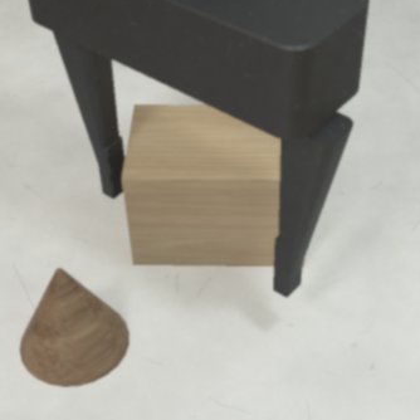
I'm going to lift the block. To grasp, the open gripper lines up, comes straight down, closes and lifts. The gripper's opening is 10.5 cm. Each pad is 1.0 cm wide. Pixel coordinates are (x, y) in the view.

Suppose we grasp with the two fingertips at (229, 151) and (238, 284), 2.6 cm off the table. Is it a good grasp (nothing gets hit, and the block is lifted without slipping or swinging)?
Yes
